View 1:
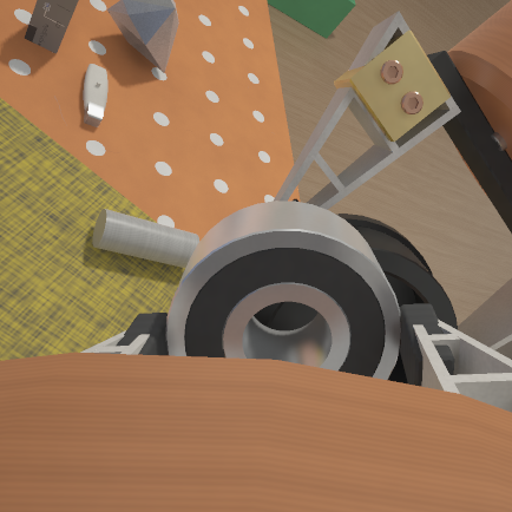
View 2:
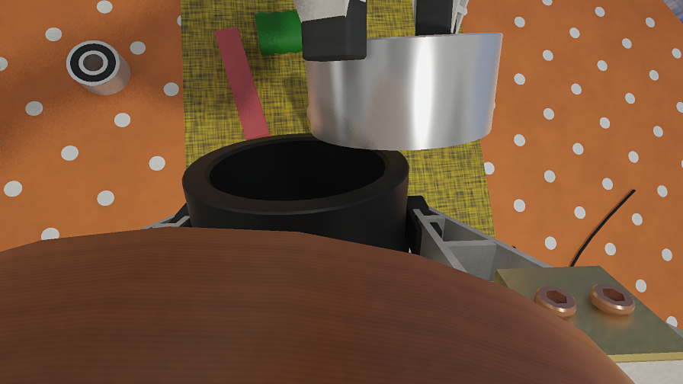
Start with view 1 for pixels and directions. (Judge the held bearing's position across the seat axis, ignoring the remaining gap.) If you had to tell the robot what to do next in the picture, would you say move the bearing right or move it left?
I'd say move it right.

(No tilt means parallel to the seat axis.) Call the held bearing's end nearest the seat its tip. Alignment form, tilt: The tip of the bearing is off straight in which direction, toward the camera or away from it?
The tip is off straight by 2° toward the camera.

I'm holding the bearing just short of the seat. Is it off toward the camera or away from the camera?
It's off toward the camera.

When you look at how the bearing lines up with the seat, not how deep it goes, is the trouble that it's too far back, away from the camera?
No
